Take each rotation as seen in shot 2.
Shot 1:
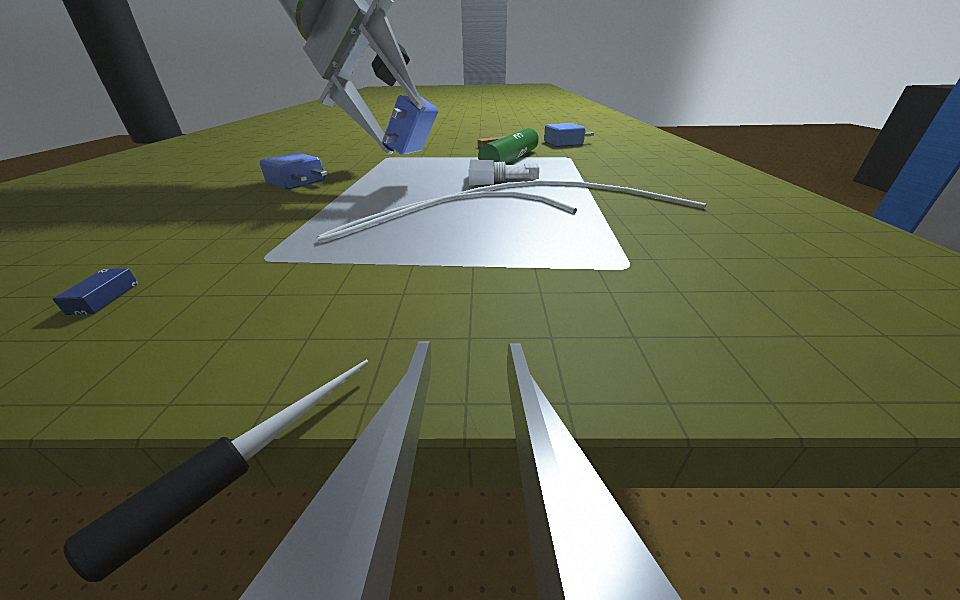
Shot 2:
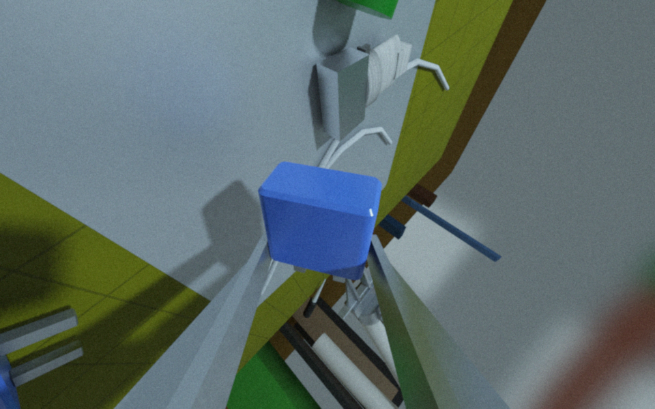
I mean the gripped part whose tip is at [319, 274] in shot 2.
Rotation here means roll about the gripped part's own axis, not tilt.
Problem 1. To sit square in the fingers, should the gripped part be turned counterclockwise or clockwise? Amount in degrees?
15 deg counterclockwise
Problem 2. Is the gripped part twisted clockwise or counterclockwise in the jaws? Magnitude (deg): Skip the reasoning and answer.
15 deg clockwise
